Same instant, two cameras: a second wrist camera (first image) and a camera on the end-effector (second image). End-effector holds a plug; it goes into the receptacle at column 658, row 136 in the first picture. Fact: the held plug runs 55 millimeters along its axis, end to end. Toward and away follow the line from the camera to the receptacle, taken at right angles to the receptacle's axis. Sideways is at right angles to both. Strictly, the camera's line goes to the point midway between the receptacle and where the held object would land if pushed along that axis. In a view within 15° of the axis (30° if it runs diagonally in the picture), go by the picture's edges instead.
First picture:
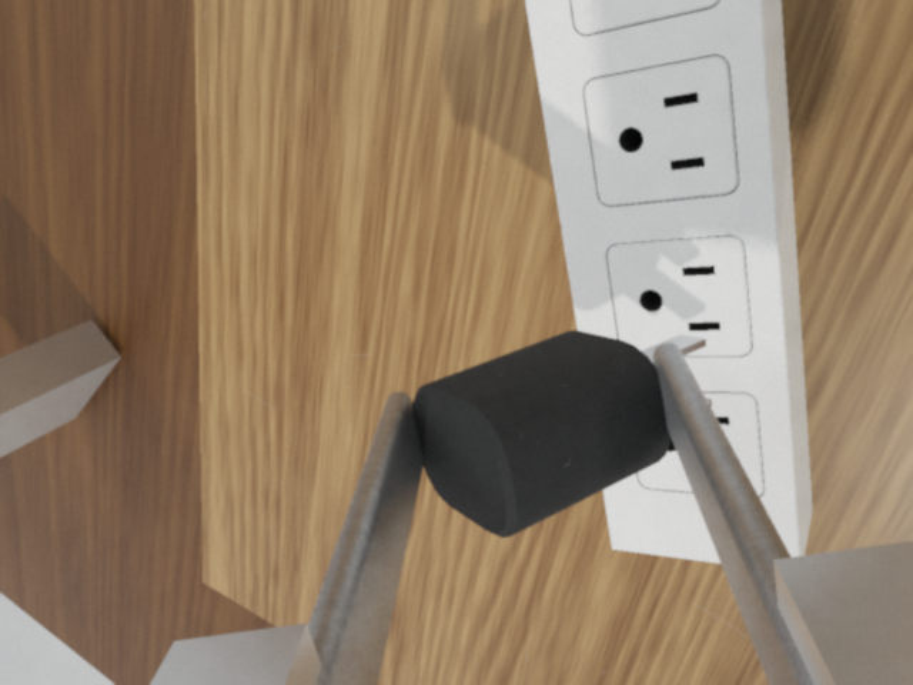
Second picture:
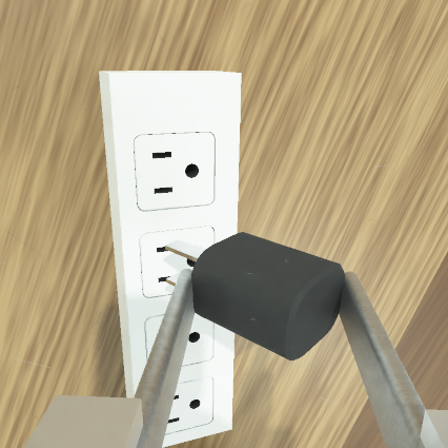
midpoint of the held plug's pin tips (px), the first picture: (678, 364)
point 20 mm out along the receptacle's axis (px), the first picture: (631, 153)
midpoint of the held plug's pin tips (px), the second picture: (181, 256)
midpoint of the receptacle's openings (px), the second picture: (180, 339)
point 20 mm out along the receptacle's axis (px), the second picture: (194, 367)
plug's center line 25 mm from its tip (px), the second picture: (237, 278)
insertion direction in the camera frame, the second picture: [-0.34, -0.37, 0.87]
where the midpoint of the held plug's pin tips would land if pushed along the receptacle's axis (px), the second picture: (171, 241)
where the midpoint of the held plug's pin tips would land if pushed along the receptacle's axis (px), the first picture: (694, 338)
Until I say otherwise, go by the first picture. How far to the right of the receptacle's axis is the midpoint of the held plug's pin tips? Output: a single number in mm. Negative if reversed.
12.8
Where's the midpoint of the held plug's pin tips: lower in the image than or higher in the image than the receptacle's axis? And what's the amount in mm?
43.0 mm lower
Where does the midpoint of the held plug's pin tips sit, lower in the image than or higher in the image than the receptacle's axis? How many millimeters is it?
43.0 mm lower
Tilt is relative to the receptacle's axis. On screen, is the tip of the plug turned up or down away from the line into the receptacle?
up
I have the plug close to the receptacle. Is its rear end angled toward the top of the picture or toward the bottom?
Bottom
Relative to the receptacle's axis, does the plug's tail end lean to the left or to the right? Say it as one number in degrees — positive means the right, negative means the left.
-29.7
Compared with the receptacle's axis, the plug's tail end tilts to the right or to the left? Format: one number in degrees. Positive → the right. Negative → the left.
-29.7
